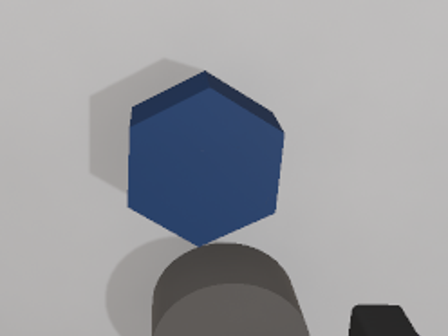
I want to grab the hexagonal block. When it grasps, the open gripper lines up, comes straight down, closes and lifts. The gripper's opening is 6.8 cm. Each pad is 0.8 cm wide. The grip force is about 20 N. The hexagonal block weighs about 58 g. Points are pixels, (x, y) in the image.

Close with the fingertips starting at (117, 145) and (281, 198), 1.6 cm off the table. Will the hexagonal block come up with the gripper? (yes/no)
yes
